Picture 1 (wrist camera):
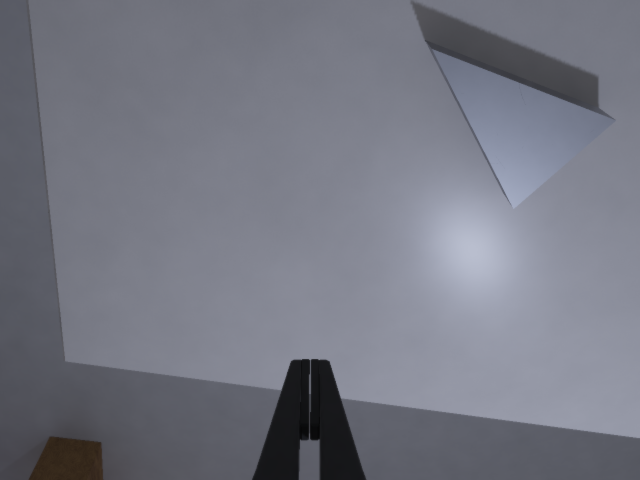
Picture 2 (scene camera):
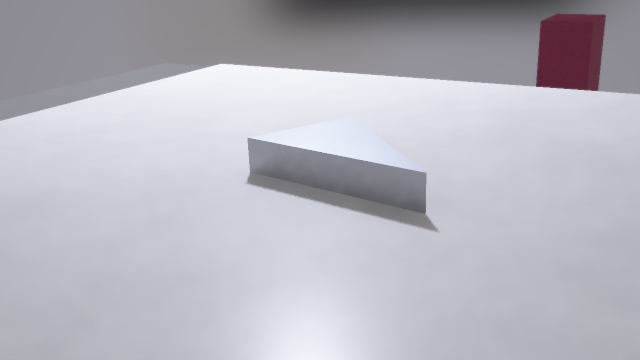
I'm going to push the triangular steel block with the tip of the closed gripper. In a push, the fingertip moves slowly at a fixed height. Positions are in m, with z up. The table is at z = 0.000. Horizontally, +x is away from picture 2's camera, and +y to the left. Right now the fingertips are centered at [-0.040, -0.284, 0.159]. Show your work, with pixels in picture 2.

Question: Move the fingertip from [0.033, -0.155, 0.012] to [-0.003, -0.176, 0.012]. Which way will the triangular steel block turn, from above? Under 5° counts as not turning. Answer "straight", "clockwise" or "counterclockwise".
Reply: Center of mass: [337, 157]
Path: [282, 127] to [320, 144]
Looking along the push, its line passes 0.001 m right of the center of mass.
That leaves almost no lever to turn it.
Answer: straight
